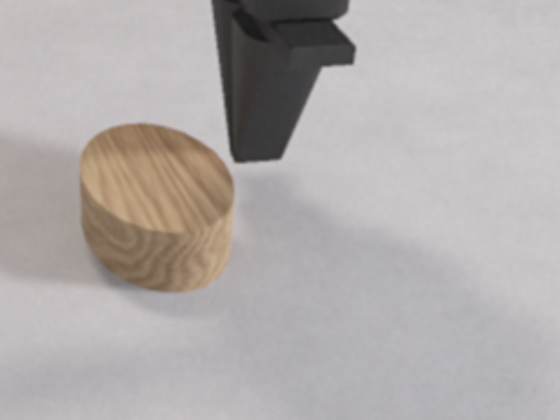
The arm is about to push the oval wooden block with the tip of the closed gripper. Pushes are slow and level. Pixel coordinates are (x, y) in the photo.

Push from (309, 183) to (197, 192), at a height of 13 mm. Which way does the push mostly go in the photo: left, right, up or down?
left

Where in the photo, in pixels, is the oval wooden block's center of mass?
(154, 201)

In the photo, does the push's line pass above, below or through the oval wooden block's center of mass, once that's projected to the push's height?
Through it

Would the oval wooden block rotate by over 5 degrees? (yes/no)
no
